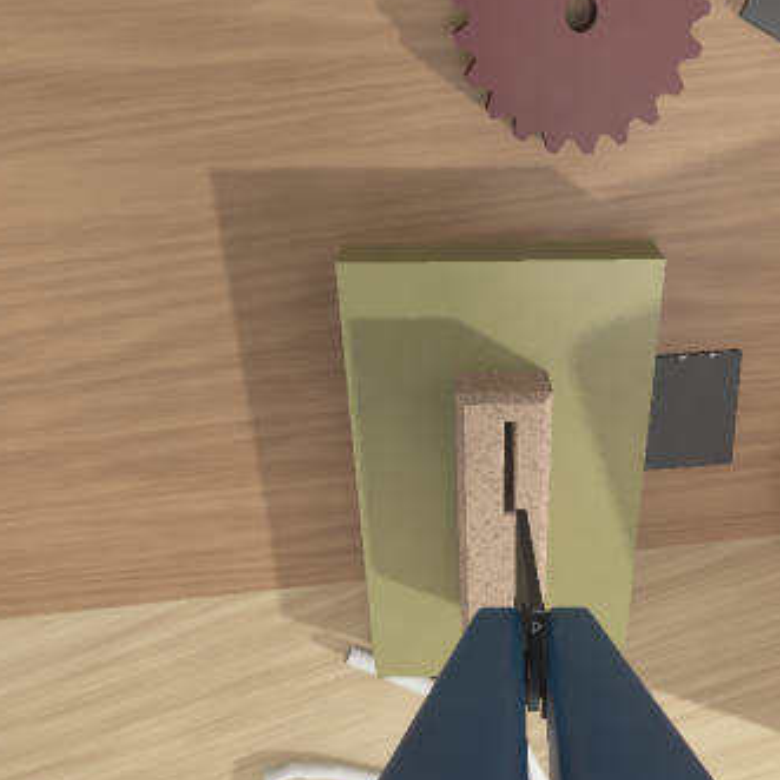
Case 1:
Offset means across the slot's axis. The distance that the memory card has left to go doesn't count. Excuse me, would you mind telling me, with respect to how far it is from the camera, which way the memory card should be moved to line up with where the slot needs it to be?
Farther from the camera
